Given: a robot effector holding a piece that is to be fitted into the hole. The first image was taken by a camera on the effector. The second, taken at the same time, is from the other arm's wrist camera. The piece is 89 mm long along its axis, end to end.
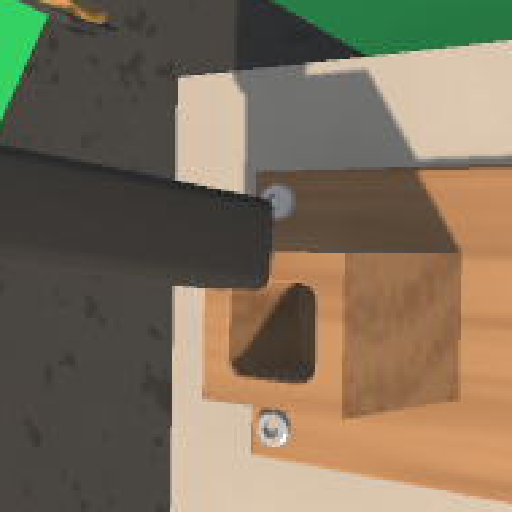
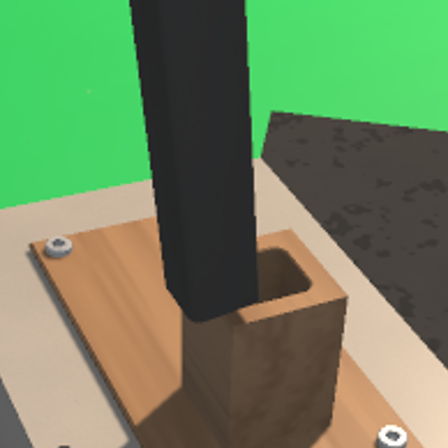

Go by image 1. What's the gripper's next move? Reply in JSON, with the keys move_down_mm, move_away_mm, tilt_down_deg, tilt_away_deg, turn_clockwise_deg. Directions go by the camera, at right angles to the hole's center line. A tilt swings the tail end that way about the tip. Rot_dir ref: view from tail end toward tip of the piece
{"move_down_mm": 12.6, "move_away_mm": -3.5, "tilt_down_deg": 6, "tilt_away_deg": 0, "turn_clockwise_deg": 1}

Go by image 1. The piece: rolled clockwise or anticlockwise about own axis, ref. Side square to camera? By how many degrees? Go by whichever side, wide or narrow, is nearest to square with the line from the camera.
8° anticlockwise

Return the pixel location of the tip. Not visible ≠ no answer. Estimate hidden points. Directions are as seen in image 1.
[231, 243]

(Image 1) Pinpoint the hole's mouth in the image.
[269, 330]

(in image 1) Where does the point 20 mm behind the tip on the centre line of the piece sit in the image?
[141, 229]

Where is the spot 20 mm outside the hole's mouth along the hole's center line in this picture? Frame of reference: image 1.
[182, 336]

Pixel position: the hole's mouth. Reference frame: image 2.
[263, 274]

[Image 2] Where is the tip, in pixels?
[212, 290]

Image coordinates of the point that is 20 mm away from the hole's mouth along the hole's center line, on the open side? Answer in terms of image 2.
[270, 179]

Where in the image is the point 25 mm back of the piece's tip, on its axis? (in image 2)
[201, 168]

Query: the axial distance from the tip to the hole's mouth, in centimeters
0.31

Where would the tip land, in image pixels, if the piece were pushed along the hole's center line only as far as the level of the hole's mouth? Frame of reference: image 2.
[211, 304]

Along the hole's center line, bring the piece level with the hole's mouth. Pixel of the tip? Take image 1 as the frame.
[244, 243]
